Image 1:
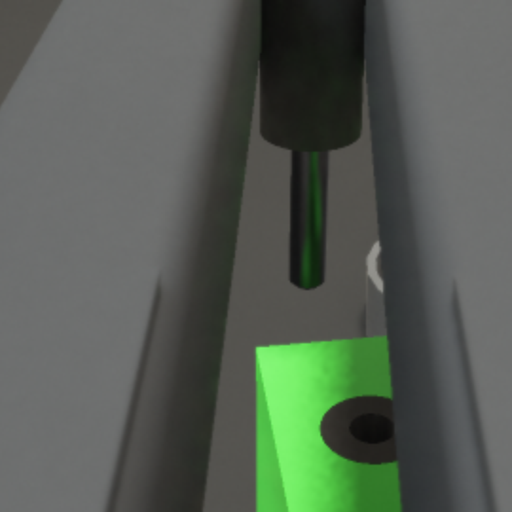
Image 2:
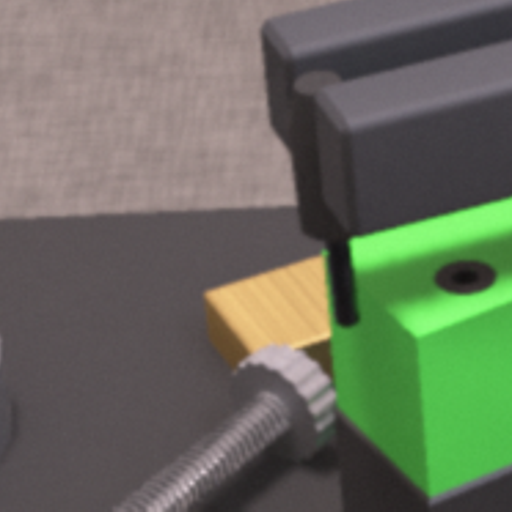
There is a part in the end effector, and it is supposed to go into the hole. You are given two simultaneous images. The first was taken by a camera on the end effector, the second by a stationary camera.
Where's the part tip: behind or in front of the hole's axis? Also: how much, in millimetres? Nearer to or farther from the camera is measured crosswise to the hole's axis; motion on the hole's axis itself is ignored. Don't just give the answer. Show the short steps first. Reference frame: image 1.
Image 1: tip at [307, 283], hole at [372, 428]
Image 2: tip at [347, 322], hole at [465, 277]
Let g be the gap along the axis, d the offset away from image 1's camera, and s the offset to the right in image 1
s ≈ -6.8 mm
In image 1 it looks 14.7 mm out along the axis: 0.79 g + 0.62 d + 0.02 s = 14.7
In image 2 it looks -18.0 mm across the axis (right is positive): -0.95 d - 0.33 s = -18.0
Solving: g = 2.1 mm, d = 21.3 mm
=> behind, 21.3 mm
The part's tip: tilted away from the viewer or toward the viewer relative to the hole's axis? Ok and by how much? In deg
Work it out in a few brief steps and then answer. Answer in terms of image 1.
Tip at [307, 283]
30 mm back along its center line: [313, 21]
If it were straight, that would be at [310, 23]
The difference has a component of 2.6 px away from the viewer
At about 3.47 px/mm, that's 2.6 / 3.47 = 0.7 mm
Its top leans asin(0.7 / 30) = 1° that way, so its tip points toward the viewer
=> toward, 1°
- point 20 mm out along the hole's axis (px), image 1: [378, 239]
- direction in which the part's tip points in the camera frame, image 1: [-0.03, 0.95, 0.31]
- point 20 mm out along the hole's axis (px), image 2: [457, 166]
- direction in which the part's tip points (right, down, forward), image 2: [0.13, 0.90, 0.41]
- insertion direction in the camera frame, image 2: [0.10, 0.91, 0.41]
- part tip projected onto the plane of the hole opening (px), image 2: [348, 334]
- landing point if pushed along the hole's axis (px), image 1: [307, 299]
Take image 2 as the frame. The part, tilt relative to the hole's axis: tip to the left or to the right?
right
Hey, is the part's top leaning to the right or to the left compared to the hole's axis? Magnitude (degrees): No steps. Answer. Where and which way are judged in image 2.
left, 2°
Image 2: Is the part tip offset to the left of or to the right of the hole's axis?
left
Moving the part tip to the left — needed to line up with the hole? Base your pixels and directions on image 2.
no
